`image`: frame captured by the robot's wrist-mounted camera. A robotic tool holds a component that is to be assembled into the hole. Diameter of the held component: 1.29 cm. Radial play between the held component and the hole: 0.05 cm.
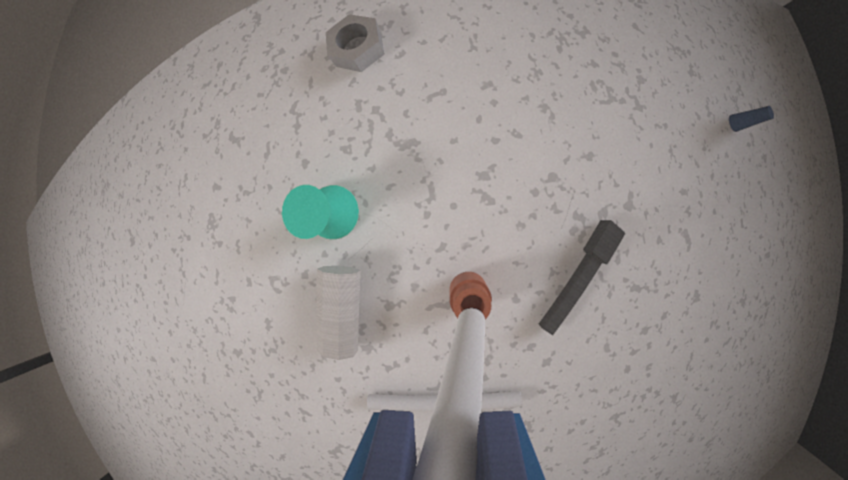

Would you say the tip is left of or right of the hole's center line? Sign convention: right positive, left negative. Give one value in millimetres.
-2

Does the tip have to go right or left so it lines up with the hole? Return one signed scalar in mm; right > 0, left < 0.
2

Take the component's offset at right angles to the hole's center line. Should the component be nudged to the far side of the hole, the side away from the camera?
Yes

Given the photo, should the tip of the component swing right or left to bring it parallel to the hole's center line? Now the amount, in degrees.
Left, 8°

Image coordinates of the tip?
(471, 321)

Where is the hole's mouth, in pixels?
(472, 306)

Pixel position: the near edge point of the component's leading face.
(468, 308)

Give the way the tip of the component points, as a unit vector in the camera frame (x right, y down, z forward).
[0.20, -0.13, 0.97]

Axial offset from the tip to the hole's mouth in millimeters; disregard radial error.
32 mm

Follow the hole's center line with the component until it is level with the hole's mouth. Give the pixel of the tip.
(467, 302)

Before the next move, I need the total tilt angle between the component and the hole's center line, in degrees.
8°
